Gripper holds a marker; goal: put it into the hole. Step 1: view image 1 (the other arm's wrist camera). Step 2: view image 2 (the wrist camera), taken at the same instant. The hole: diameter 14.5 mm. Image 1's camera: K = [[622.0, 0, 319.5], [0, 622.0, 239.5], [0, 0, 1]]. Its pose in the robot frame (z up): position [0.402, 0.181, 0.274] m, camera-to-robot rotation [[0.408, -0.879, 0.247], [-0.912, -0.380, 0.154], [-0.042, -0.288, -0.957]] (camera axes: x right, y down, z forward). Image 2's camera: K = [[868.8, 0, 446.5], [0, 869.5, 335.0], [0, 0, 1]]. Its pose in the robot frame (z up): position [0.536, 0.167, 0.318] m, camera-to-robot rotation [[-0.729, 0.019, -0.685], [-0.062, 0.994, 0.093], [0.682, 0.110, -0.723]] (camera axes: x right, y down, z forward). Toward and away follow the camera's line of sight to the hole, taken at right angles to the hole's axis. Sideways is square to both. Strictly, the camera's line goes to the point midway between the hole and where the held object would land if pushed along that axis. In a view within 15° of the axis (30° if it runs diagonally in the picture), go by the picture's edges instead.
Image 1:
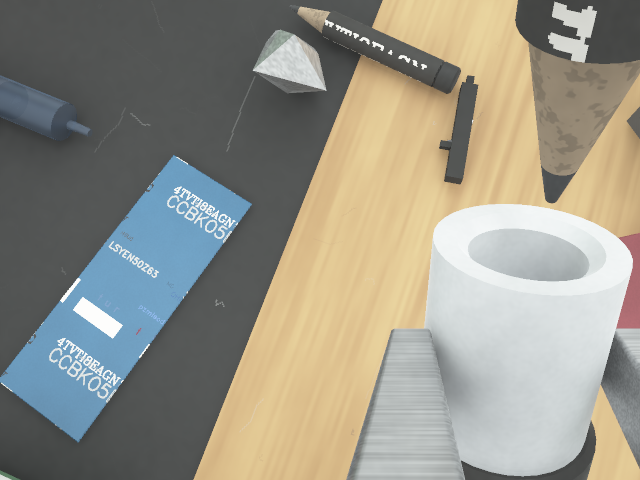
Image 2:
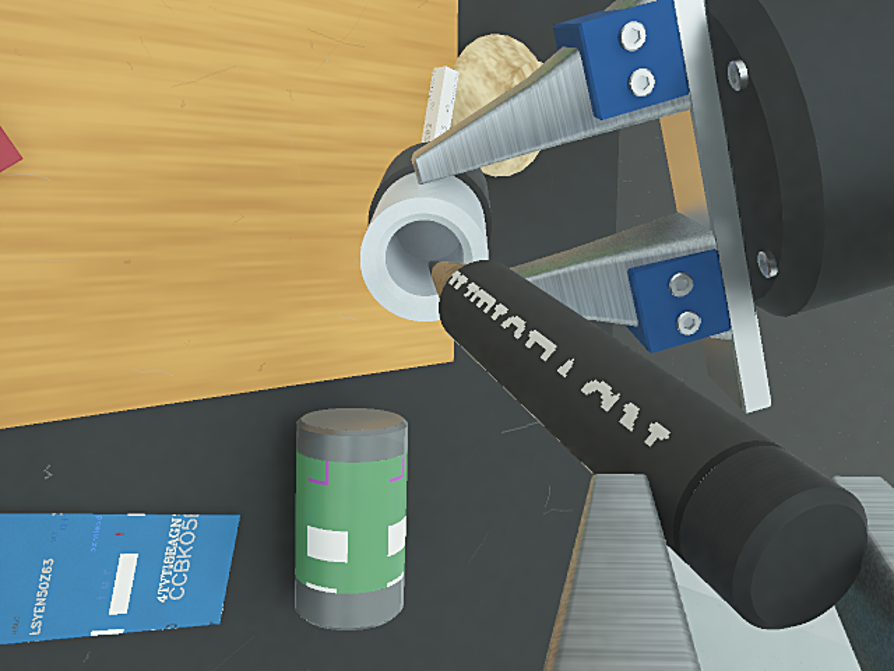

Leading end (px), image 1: (551, 199)
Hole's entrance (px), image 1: (529, 243)
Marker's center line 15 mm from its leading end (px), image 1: (577, 90)
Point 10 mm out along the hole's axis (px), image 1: (542, 167)
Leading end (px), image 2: (431, 264)
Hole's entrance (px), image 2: (424, 261)
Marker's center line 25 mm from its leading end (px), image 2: (487, 308)
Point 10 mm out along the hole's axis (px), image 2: (421, 277)
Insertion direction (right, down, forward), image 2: [0.02, -0.35, 0.94]
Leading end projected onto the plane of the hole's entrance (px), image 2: (432, 253)
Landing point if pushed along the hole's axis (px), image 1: (541, 251)
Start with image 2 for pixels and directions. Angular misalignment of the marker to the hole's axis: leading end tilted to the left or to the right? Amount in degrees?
21° left
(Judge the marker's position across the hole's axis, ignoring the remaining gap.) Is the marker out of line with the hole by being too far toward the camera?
Yes
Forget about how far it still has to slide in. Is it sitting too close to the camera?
Yes
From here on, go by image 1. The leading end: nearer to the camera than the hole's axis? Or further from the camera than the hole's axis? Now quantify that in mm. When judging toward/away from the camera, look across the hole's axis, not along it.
1.4 mm nearer
